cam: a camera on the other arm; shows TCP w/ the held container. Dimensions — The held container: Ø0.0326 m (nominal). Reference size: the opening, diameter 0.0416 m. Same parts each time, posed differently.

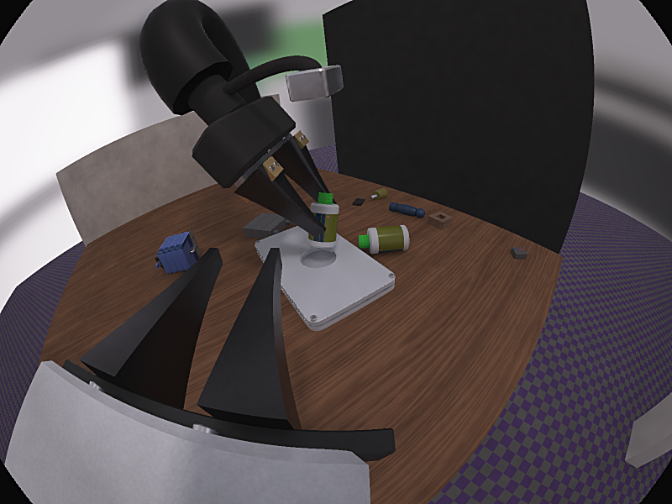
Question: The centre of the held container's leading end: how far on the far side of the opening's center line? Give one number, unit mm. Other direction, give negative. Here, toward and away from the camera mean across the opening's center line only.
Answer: 3.9
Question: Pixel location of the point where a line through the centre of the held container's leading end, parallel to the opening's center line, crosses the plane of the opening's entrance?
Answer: (322, 253)

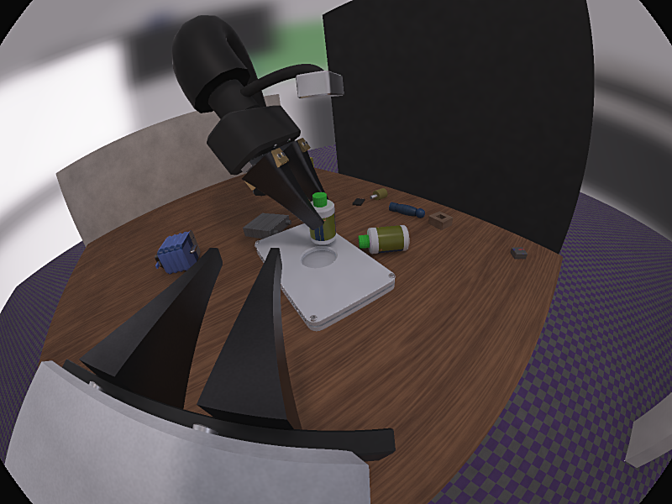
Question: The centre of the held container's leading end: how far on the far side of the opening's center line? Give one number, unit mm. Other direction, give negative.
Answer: 29.2
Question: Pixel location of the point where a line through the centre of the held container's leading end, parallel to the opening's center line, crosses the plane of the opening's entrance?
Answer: (324, 242)

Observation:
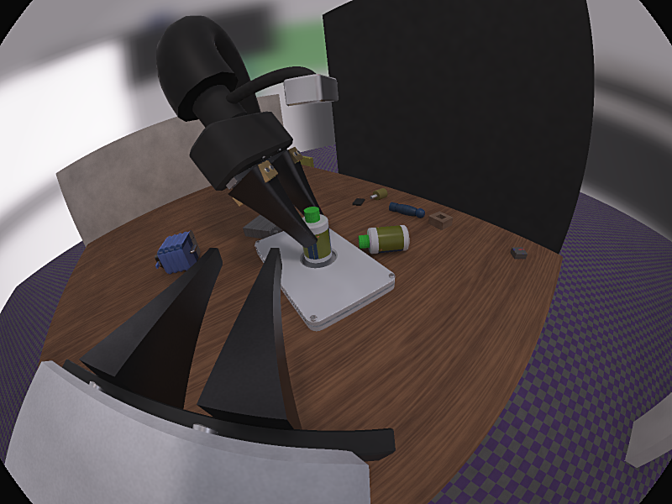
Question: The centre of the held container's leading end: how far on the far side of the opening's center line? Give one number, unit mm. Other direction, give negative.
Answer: 0.0
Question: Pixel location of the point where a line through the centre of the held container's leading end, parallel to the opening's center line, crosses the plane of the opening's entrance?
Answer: (318, 256)

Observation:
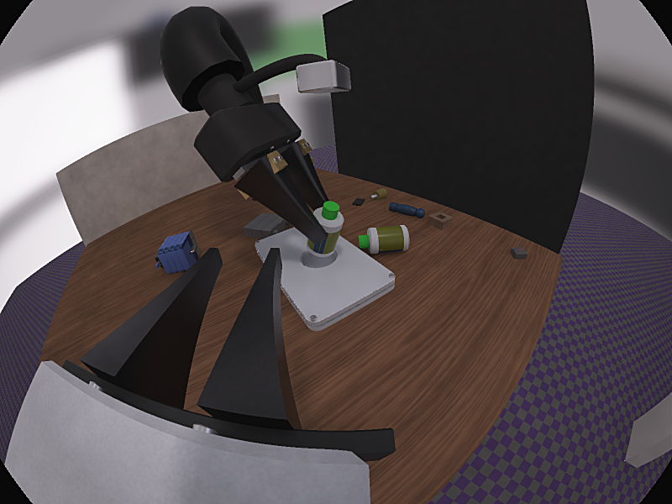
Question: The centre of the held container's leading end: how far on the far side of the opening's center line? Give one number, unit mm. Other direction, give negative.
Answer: -1.3
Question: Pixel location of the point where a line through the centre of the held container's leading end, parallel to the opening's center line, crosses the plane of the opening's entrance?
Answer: (321, 256)

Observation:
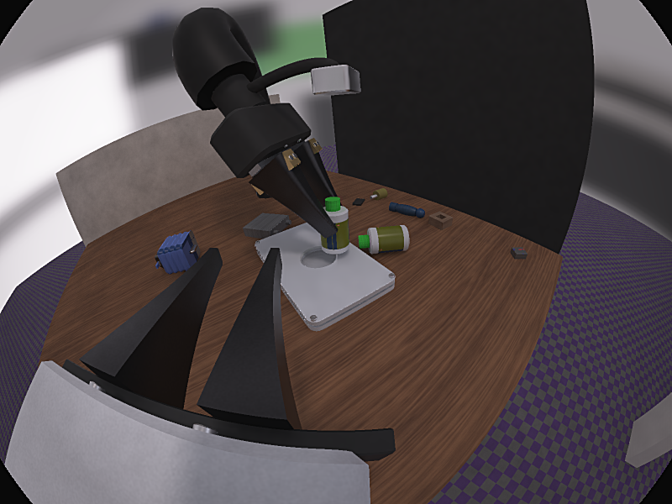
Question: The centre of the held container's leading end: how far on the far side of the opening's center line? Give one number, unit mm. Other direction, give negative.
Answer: 1.1
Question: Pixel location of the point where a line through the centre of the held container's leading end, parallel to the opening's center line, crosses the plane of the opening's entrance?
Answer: (336, 253)
